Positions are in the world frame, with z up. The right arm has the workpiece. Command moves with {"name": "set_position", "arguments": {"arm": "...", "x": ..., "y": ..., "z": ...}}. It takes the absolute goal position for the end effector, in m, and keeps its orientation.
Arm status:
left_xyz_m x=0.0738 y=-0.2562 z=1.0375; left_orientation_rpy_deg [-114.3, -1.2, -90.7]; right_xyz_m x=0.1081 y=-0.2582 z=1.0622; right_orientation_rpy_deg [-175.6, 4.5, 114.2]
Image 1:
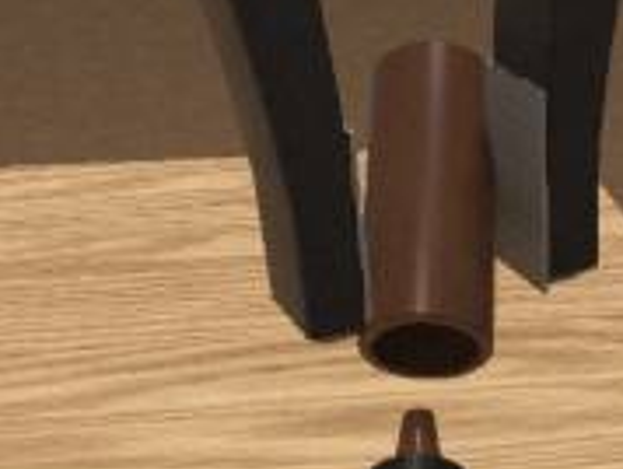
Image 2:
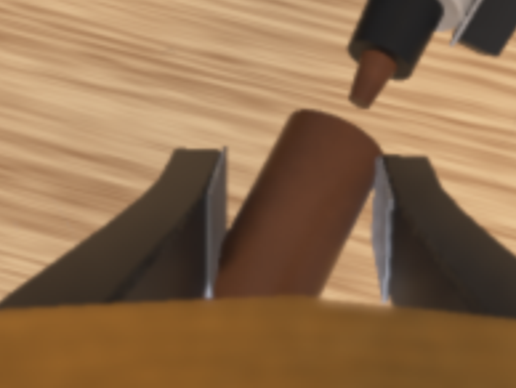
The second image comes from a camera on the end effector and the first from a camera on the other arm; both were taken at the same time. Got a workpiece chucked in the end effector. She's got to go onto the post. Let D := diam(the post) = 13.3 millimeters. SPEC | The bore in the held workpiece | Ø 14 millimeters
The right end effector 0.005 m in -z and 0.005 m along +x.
{"name": "set_position", "arguments": {"arm": "right", "x": 0.1131, "y": -0.2582, "z": 1.0572}}
